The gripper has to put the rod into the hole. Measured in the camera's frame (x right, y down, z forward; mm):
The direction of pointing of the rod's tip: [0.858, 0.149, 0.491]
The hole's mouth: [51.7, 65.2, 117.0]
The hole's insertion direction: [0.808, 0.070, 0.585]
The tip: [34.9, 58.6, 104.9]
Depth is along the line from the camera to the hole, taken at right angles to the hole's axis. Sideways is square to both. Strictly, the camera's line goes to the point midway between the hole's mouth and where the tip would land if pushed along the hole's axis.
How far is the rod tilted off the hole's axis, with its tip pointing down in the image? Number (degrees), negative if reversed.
7
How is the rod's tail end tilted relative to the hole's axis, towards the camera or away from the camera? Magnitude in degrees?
away, 2°
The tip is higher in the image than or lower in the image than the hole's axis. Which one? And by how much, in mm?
higher, 4.0 mm
